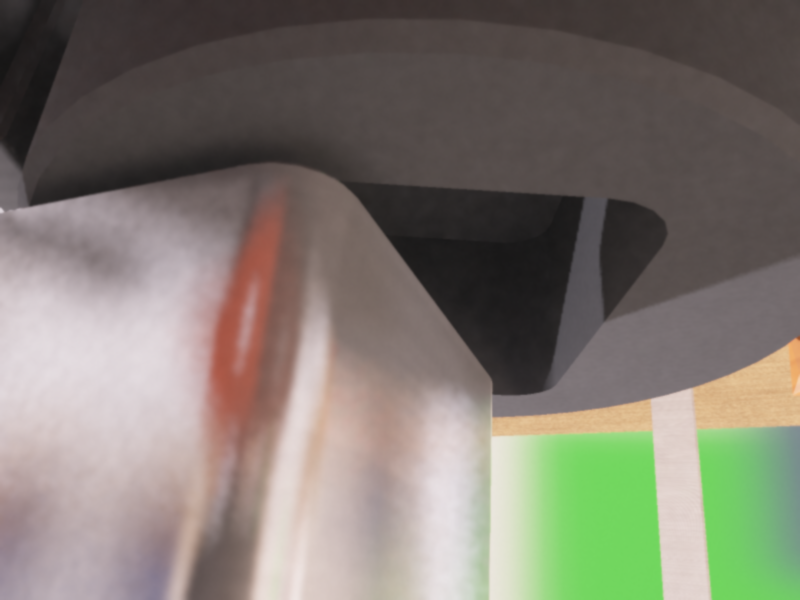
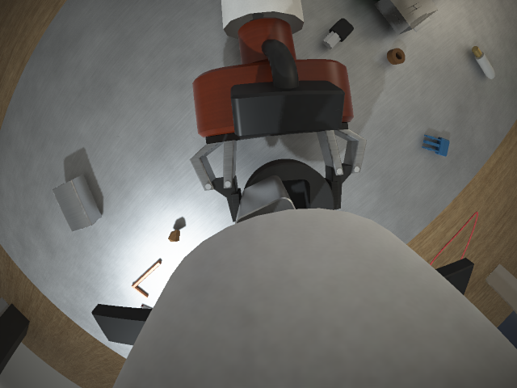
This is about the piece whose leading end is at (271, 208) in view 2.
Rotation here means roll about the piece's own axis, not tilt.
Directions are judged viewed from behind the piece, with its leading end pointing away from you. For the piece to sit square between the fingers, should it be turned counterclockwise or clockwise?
Clockwise

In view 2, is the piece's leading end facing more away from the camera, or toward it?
Away

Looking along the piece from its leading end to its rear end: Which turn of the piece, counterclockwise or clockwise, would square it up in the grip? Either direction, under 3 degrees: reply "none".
Counterclockwise

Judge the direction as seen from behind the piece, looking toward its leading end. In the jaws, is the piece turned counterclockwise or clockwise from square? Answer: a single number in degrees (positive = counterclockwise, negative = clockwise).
20

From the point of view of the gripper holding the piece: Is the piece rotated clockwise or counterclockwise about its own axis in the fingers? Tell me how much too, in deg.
Counterclockwise, 20 degrees
